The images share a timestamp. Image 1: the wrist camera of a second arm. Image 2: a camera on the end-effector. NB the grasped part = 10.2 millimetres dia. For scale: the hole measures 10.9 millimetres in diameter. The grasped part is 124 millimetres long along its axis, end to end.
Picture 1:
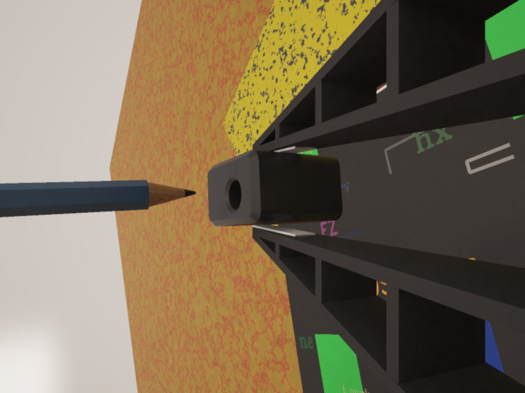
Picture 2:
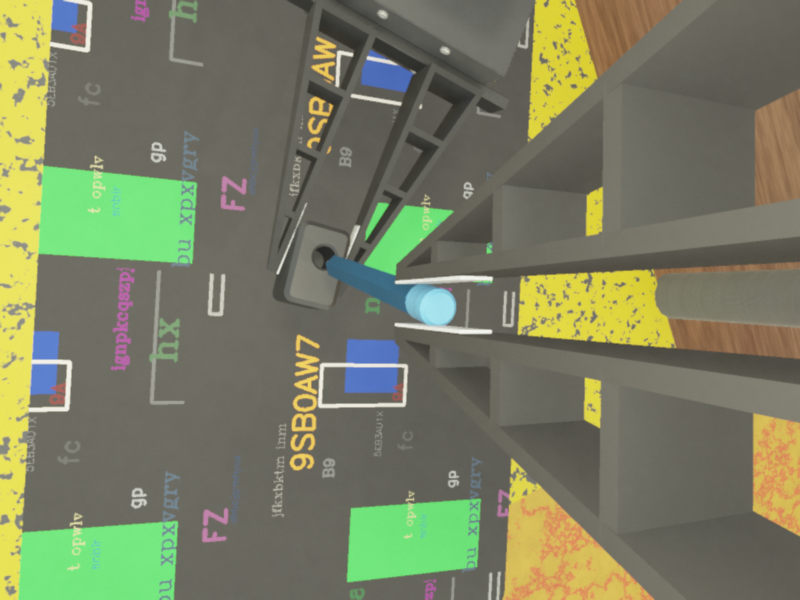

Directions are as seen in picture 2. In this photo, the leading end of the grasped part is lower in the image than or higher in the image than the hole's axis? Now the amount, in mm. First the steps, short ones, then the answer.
Leading end at (327,262), hole at (325,257)
Gap along the axis ≈ 13.0 mm
Pushed straight in, it lands at (321,264)
Its miss has a component of 7.3 px toward the bottom of the picture
Scale that way ≈ 2.1 px/mm
Offset = 7.3 / 2.1 = 3.5 mm
Answer: 3.5 mm lower

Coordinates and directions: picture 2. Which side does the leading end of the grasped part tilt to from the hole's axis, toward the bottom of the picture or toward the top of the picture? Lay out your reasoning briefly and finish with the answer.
Leading end at (327,262)
50 mm back along its center line: (358,275)
If it were straight, that would be at (359,254)
The difference has a component of 20.6 px toward the bottom of the picture
At about 2.66 px/mm, that's 20.6 / 2.66 = 7.7 mm
Its rear end leans asin(7.7 / 50) = 9° that way, so its leading end points toward the top of the picture
Answer: up

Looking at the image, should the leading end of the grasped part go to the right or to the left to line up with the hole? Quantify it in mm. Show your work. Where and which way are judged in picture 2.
Leading end at (327,262), hole at (325,257)
Gap along the axis ≈ 13.0 mm
Pushed straight in, it lands at (321,264)
Its miss has a component of 3.9 px to the left
Scale that way ≈ 2.06 px/mm
Offset = 3.9 / 2.06 = 1.9 mm
Answer: 1.9 mm right
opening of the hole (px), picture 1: (232,194)
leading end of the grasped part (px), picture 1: (195,192)
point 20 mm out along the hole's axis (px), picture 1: (180,194)
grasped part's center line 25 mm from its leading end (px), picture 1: (121,195)
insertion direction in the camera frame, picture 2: [-0.34, 0.01, 0.94]
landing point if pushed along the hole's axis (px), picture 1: (227,193)

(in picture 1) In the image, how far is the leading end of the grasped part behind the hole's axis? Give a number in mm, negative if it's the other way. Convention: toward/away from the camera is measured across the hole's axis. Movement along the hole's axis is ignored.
3.9

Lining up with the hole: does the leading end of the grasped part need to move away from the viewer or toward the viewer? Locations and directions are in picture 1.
toward
